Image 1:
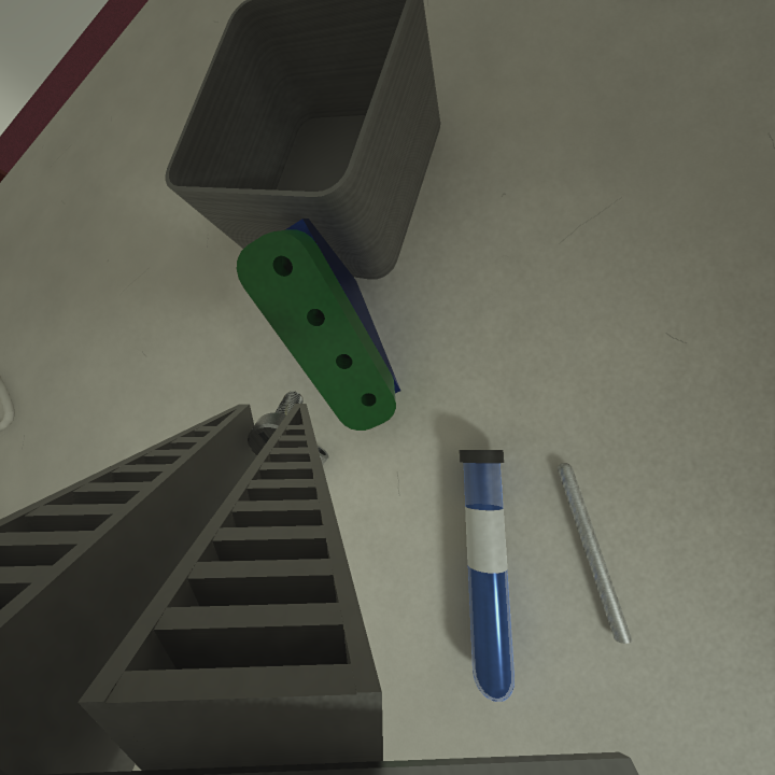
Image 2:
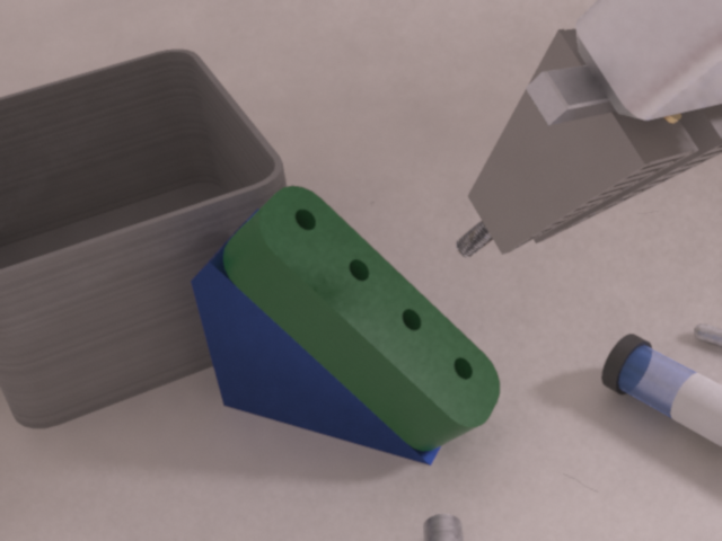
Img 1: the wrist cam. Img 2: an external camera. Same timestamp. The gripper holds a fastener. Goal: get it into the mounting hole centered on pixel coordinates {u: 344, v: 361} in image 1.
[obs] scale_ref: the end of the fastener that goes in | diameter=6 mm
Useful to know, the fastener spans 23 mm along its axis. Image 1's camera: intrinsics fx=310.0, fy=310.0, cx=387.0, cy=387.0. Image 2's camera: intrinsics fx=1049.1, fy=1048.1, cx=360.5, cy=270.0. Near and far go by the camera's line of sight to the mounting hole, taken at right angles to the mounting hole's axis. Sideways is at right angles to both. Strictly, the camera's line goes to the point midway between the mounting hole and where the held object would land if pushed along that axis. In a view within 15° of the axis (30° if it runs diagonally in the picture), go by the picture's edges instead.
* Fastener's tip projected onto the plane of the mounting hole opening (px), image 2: [377, 310]
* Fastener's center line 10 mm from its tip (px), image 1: [285, 416]

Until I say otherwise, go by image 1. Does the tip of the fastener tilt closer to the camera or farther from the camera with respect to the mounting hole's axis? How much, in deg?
1.7° farther
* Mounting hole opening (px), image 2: [411, 319]
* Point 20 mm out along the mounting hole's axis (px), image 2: [451, 292]
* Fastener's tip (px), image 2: [463, 248]
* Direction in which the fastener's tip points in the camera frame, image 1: [-0.02, -0.45, 0.89]
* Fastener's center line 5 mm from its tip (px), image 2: [475, 239]

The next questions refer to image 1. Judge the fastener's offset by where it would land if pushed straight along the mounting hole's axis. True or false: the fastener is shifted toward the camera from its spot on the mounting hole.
True

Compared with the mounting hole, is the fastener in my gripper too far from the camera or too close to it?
It's too close to the camera.
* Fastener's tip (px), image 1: [293, 399]
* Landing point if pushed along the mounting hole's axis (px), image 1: [317, 349]
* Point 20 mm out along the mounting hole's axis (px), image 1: [339, 382]

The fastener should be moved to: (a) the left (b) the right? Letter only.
b

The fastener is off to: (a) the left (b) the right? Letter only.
a
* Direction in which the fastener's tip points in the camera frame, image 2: [-0.53, 0.46, 0.72]
